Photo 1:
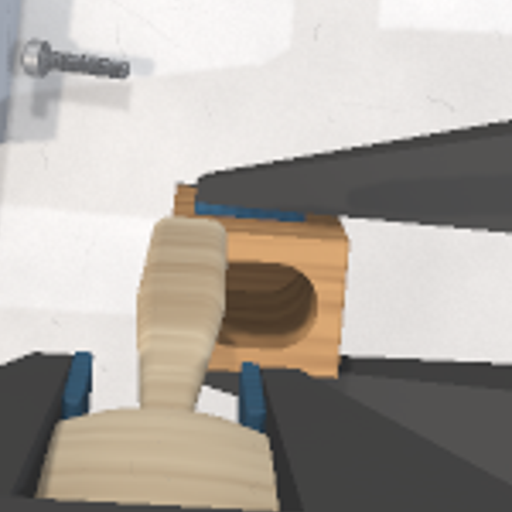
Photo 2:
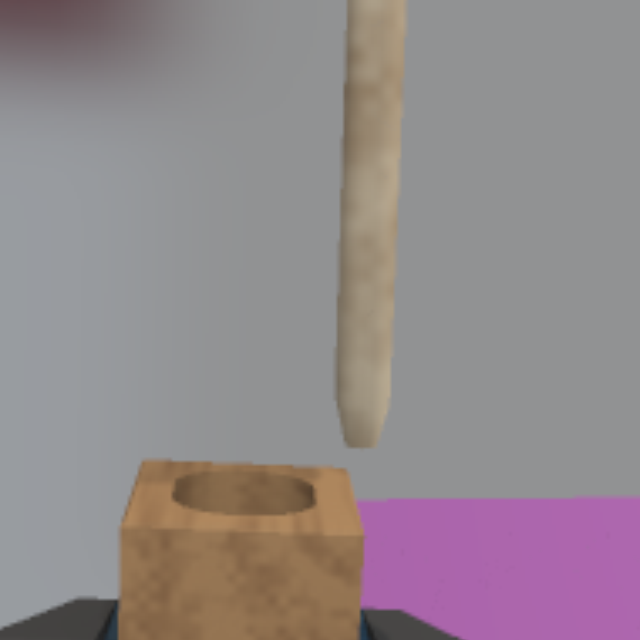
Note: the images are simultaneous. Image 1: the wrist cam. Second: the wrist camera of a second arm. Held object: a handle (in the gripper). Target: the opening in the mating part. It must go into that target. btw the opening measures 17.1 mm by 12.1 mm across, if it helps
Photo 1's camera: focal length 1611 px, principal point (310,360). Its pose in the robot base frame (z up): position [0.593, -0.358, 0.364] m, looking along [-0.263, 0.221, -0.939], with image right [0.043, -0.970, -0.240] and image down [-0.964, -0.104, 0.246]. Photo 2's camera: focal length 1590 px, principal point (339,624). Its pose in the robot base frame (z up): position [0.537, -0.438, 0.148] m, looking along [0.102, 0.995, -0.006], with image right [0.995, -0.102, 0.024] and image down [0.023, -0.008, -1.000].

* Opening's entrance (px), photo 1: (255,305)
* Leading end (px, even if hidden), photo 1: (190,229)
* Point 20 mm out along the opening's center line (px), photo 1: (259,343)
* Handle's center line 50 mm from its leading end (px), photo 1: (177,330)
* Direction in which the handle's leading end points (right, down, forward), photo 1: [-0.04, -0.28, 0.96]
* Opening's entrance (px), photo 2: (244,492)
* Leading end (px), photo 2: (359,442)
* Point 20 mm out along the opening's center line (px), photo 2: (252,252)
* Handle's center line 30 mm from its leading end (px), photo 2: (372,95)
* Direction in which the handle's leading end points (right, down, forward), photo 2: [-0.03, 0.96, 0.29]
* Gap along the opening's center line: 3 mm
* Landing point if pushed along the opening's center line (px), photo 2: (358,473)
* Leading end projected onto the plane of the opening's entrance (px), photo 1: (190,225)
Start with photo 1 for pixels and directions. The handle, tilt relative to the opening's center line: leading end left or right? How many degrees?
Right, 0.9°
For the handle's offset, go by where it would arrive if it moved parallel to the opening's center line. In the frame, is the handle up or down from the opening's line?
It's up from the line in the frame.
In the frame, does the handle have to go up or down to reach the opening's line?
It has to go down in the frame.
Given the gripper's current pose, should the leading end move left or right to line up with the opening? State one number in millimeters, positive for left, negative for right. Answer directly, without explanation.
-9
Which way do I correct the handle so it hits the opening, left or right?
right
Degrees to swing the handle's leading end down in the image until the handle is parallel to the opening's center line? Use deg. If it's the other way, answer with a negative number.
1.0
